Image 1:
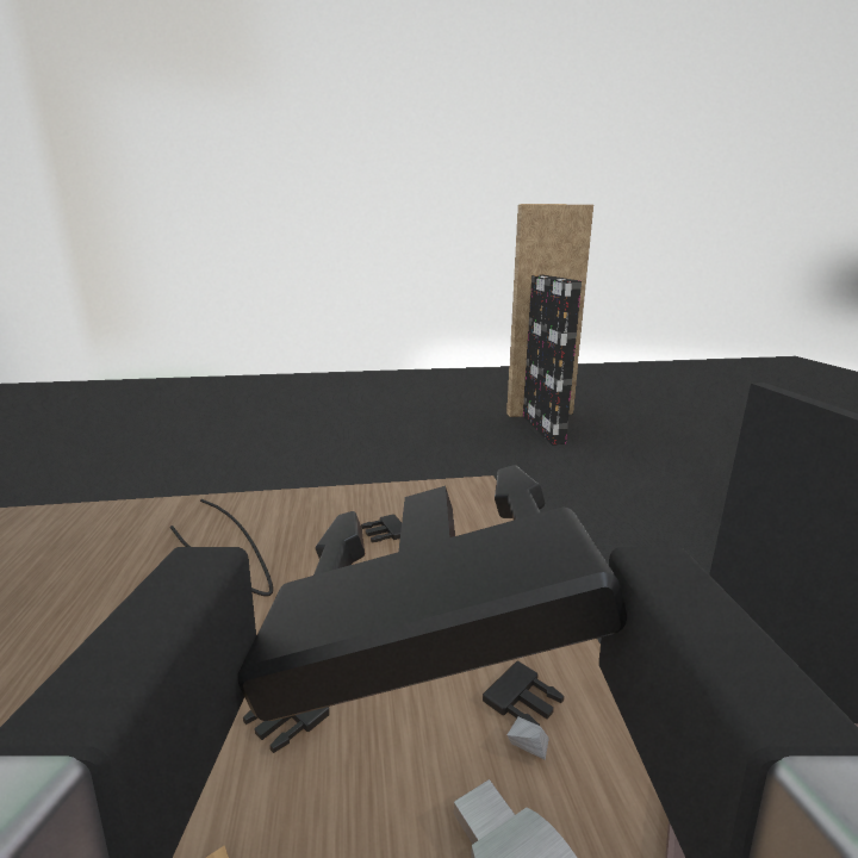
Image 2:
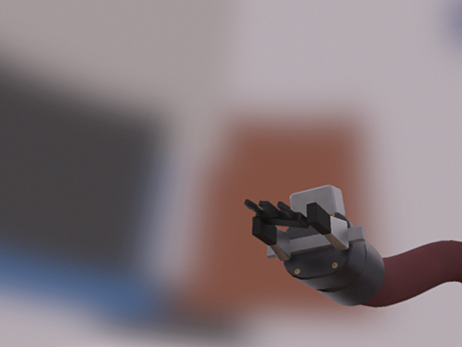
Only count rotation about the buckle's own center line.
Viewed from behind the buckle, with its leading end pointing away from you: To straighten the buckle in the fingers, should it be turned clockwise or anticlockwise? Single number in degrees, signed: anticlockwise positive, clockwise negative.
-16.9

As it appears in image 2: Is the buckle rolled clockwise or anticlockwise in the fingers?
clockwise

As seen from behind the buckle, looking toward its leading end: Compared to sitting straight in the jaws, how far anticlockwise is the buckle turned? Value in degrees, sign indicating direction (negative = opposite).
16.9
